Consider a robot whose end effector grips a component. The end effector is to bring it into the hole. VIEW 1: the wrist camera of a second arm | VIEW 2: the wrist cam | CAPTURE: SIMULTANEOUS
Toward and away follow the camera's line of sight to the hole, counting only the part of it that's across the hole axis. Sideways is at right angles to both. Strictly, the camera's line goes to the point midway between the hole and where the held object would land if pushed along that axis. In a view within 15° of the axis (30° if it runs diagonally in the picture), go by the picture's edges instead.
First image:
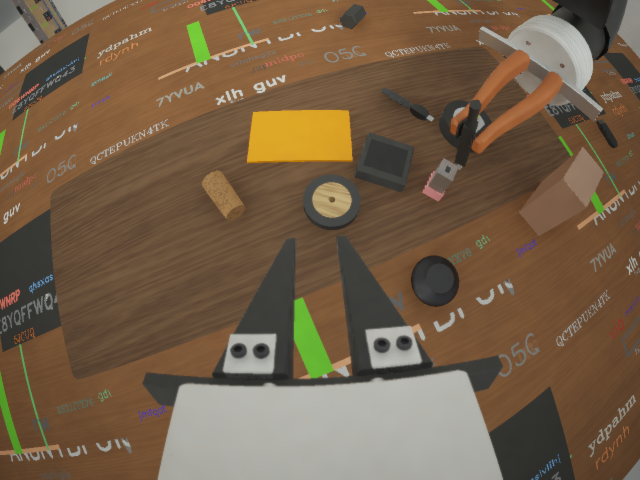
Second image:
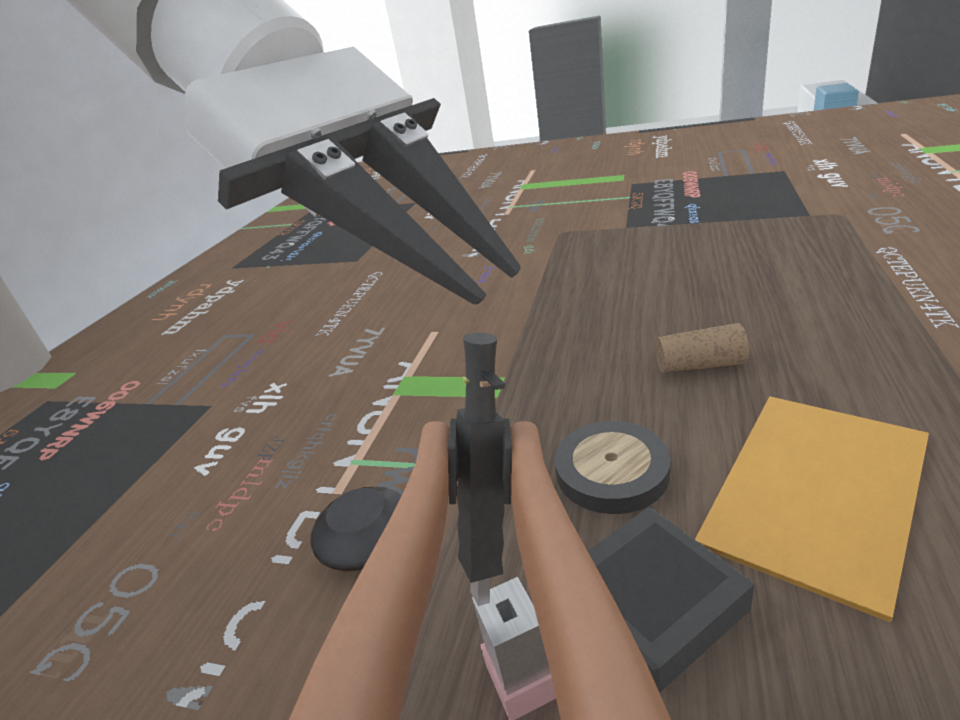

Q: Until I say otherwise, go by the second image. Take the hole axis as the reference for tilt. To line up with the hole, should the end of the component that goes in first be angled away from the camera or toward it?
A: away
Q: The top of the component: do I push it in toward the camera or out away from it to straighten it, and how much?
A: In toward the camera, 9 degrees
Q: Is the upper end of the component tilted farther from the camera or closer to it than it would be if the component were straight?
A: farther
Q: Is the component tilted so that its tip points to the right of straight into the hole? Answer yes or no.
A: no
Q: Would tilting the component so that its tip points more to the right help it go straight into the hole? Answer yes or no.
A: yes
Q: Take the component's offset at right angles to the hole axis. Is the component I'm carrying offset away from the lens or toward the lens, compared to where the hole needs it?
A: It's offset toward the lens.
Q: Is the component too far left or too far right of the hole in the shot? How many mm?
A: Left, 6 mm
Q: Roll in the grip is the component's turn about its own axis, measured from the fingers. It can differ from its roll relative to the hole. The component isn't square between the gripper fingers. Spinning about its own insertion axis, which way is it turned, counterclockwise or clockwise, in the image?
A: counterclockwise
